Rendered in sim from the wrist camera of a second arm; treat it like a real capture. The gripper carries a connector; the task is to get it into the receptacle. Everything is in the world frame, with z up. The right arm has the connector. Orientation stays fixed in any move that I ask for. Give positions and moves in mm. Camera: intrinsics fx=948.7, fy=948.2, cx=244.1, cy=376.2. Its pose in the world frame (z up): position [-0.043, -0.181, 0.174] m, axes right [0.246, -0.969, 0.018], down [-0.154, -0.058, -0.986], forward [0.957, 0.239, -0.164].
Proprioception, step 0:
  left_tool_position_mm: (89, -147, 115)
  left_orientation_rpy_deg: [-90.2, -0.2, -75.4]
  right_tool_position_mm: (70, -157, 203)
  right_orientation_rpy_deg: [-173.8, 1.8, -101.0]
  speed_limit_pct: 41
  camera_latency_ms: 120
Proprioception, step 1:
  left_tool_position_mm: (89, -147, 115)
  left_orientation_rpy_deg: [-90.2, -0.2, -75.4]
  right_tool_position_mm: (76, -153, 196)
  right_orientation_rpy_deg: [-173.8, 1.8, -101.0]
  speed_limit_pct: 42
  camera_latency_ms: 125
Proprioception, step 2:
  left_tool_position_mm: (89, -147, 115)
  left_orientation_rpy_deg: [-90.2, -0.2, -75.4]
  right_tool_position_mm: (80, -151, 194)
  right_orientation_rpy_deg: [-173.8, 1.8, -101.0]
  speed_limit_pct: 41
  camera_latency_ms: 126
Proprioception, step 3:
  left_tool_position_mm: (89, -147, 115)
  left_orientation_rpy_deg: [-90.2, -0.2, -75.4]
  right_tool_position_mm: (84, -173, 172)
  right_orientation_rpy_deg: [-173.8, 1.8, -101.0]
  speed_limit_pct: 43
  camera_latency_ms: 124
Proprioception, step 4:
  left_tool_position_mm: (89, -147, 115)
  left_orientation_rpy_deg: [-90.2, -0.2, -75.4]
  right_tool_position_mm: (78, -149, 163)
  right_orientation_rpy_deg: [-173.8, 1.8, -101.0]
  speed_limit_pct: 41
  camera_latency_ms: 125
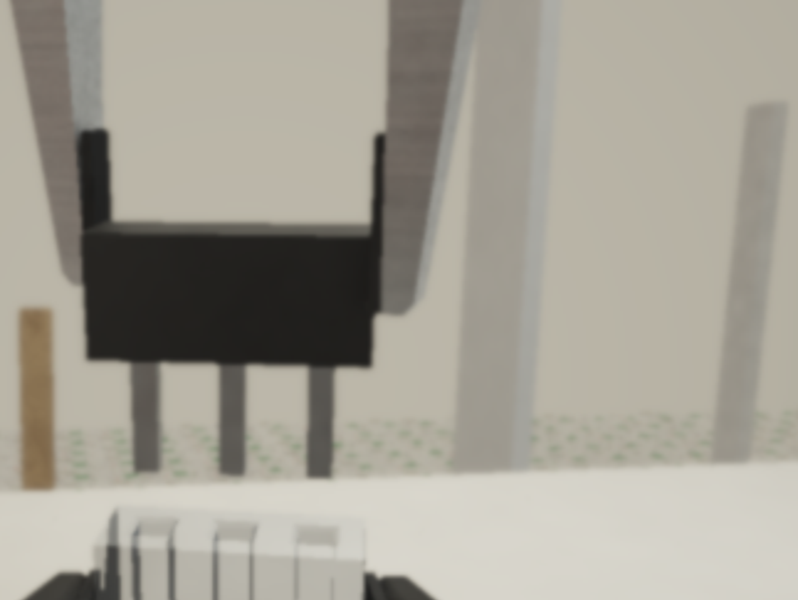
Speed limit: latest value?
41%
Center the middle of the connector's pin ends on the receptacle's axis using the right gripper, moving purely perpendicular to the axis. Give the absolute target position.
(81, -148, 163)
